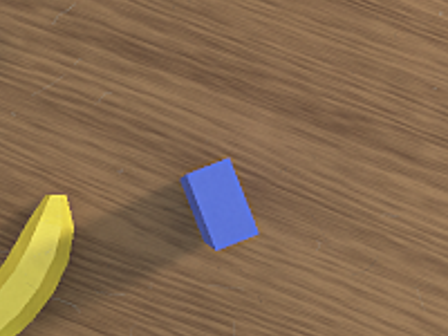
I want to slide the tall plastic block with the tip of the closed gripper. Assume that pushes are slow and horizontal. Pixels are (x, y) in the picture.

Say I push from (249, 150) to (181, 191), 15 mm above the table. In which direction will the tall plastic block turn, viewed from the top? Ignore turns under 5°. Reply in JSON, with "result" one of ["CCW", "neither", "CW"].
{"result": "CCW"}
